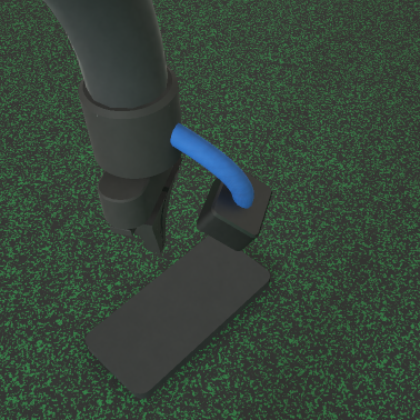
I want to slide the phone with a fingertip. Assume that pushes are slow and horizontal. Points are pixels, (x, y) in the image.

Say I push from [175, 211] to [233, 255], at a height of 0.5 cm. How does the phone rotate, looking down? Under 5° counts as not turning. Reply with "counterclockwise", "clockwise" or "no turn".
clockwise
